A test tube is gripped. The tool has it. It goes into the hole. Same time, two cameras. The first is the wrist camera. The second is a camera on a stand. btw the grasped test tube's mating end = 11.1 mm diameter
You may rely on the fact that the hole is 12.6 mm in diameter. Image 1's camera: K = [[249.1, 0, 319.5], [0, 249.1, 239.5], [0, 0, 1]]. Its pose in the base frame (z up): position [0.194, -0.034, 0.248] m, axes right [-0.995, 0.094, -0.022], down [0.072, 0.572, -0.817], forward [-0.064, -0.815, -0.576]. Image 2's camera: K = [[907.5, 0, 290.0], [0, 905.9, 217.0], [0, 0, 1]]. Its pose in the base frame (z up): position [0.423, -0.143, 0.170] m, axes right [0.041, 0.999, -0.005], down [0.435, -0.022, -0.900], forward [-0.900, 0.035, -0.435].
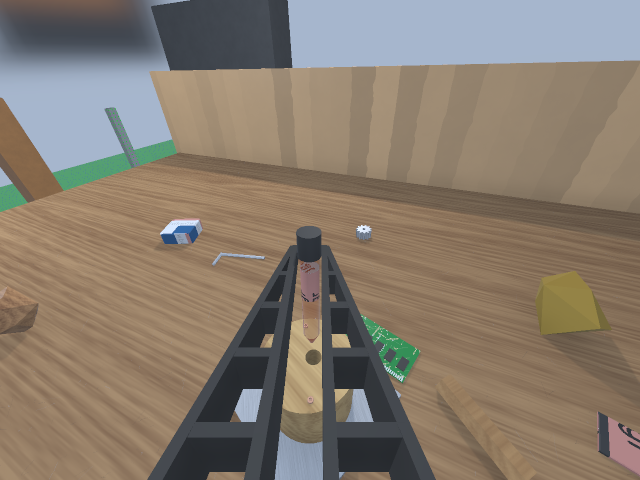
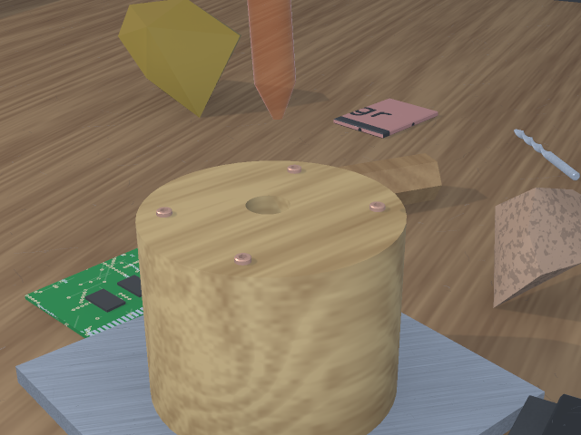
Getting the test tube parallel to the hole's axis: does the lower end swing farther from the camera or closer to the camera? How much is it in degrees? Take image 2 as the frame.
1.5 degrees farther

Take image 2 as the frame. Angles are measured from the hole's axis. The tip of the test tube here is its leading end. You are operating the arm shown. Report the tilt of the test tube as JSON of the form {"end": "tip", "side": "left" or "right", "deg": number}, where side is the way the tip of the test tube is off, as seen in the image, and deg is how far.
{"end": "tip", "side": "right", "deg": 3.4}
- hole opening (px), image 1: (313, 357)
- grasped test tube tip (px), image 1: (311, 341)
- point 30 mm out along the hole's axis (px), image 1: (311, 333)
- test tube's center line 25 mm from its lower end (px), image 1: (311, 316)
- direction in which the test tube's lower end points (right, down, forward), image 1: [0.00, 0.85, 0.52]
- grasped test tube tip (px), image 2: (277, 118)
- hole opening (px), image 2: (268, 204)
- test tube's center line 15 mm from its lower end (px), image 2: (273, 63)
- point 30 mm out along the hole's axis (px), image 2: (266, 102)
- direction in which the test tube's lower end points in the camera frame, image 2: [0.07, 0.91, 0.41]
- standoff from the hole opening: 25.7 mm
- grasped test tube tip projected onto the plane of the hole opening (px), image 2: (278, 205)
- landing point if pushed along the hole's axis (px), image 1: (313, 360)
